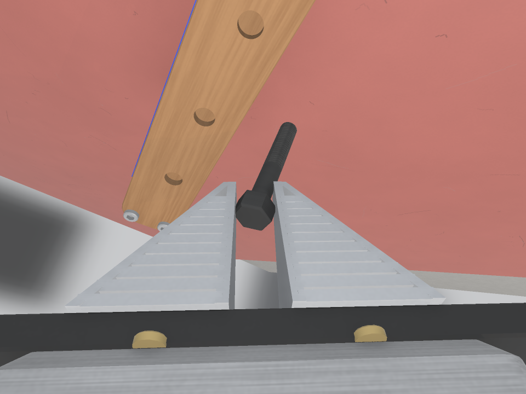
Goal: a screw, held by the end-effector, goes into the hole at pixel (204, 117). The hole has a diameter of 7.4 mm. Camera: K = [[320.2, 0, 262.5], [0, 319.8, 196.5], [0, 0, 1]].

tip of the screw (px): (288, 129)
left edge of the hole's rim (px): (193, 115)
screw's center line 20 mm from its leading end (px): (273, 164)
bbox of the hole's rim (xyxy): [193, 107, 215, 126]
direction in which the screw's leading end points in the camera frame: [0.28, -0.69, 0.67]
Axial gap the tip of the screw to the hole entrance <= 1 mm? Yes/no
yes
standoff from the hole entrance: 0.8 mm
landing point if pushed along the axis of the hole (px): (288, 127)
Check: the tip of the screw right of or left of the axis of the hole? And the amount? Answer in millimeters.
29.4 mm right
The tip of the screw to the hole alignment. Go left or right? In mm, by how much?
29.4 mm left
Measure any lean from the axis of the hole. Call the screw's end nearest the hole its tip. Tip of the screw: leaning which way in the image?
Right
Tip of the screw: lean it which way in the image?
Left
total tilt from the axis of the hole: 14 degrees
